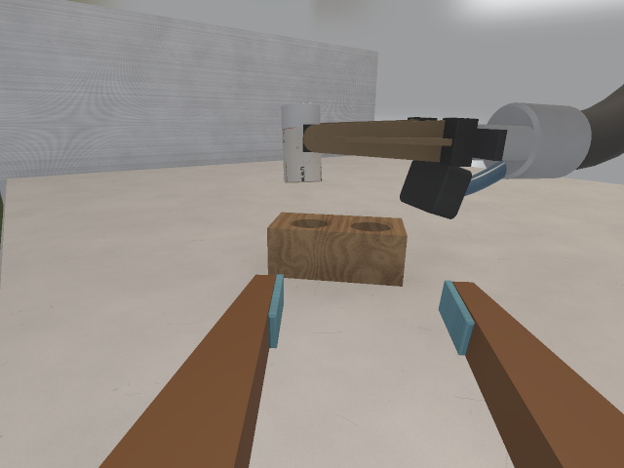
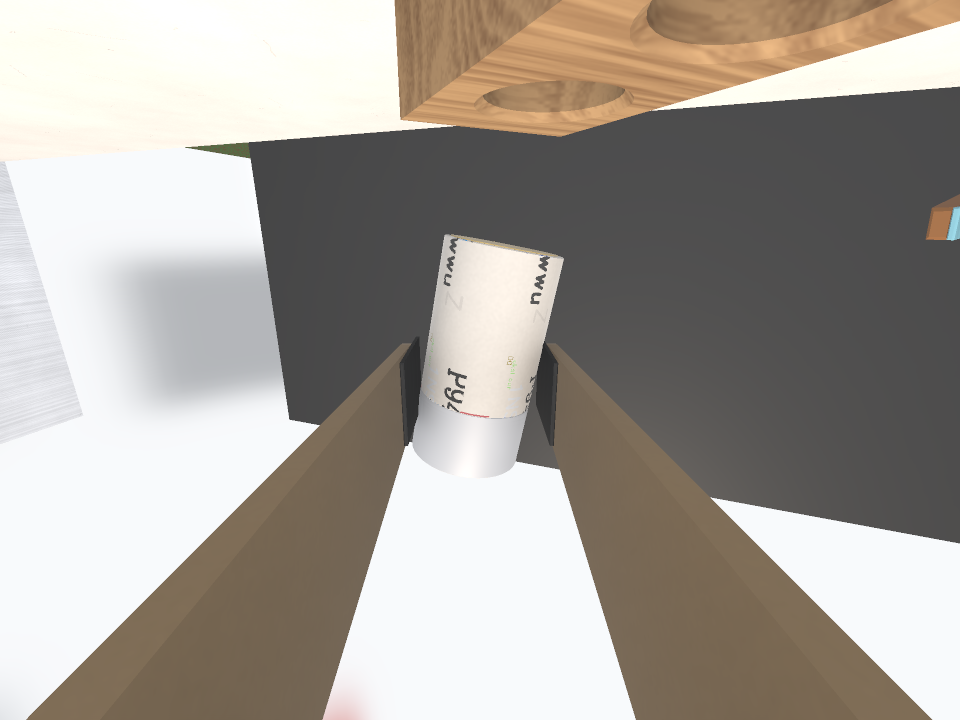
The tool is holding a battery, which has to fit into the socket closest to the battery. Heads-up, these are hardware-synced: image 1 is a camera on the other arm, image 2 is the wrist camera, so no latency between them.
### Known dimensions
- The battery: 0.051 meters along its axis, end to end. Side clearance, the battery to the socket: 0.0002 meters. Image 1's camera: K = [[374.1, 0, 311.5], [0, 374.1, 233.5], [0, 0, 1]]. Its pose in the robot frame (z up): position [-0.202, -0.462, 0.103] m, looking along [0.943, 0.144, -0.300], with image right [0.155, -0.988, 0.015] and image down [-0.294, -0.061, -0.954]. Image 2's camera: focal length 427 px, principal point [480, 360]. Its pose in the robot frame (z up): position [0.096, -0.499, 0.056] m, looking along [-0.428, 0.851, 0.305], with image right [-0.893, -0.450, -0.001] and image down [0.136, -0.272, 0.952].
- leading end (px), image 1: [303, 182]
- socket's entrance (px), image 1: [309, 221]
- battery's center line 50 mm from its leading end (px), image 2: [464, 449]
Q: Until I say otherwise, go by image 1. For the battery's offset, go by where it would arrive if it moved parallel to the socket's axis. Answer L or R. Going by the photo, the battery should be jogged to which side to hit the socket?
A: R
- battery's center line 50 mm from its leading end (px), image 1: [300, 106]
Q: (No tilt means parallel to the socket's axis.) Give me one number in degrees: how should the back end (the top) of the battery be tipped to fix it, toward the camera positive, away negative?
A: +10°
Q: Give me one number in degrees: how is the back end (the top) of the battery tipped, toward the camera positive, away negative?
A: -10°
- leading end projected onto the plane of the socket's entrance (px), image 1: [302, 218]
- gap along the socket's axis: 26.0 mm
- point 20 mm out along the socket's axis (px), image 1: [309, 193]
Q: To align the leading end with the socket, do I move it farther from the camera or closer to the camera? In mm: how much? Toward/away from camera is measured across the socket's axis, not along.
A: closer, 7.4 mm
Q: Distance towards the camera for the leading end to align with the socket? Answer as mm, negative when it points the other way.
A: +7.4
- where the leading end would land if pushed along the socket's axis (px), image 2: [506, 108]
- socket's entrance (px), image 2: [551, 105]
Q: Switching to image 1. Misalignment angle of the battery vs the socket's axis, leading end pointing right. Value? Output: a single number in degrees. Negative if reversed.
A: +3
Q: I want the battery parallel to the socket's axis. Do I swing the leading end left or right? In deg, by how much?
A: left, 3°
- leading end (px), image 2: [504, 244]
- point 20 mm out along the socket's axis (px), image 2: [546, 215]
